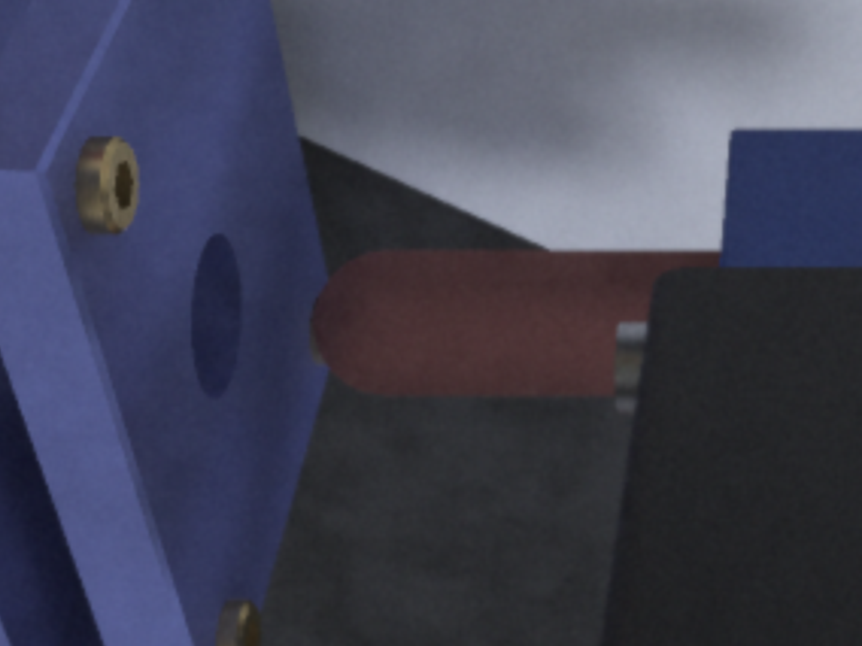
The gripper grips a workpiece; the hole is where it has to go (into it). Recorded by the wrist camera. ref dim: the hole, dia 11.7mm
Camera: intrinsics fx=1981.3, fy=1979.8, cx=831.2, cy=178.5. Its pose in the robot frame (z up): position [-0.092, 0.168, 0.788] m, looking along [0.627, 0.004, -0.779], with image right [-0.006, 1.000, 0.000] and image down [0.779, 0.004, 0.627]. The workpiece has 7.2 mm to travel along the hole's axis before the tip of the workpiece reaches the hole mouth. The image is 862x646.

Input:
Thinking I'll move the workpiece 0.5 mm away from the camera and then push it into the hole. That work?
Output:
Yes. It's already straight, so go ahead.
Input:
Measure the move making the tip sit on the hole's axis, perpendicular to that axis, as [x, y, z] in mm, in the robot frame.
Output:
[0.1, 0.0, -0.7]
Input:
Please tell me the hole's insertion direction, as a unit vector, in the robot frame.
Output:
[0.00, -1.00, 0.00]
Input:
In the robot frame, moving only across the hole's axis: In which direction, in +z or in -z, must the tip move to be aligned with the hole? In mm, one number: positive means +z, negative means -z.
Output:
-0.7
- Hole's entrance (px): (217, 315)
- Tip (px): (316, 322)
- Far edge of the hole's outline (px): (241, 316)
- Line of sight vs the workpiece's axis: 75 deg
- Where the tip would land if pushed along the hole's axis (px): (214, 322)
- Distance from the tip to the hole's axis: 0.7 mm
